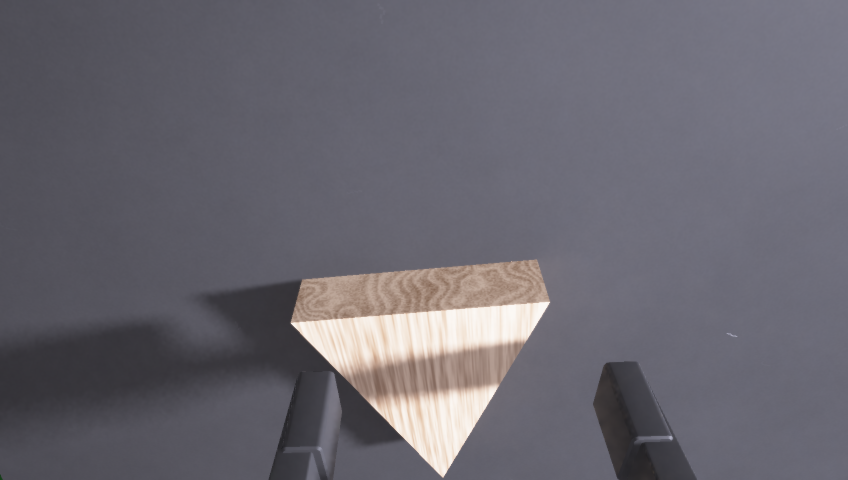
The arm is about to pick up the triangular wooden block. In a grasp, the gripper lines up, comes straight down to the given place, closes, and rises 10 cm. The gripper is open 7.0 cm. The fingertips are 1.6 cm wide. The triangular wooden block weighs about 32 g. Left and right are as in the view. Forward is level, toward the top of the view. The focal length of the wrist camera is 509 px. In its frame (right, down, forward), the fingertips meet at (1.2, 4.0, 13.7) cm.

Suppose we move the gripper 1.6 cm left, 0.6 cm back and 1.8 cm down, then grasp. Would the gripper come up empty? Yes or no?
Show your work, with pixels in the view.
Open fingertips: (294, 354) and (523, 347)
Their height above the table: 1.1 cm
Way in: clear.
The fingers overlap it by 0.7 cm from their tips.
Width at the pads: 5.8 cm
Once gripped, the pads press on it about 20° from head-on.
Weight: about 32 g
Center of mass: (427, 356), 0.6 cm horizontally from the middle of where it's gripped
The pads can hold that.
Answer: No

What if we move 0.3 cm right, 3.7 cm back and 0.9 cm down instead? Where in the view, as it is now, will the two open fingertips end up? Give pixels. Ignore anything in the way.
(362, 437) and (576, 431)
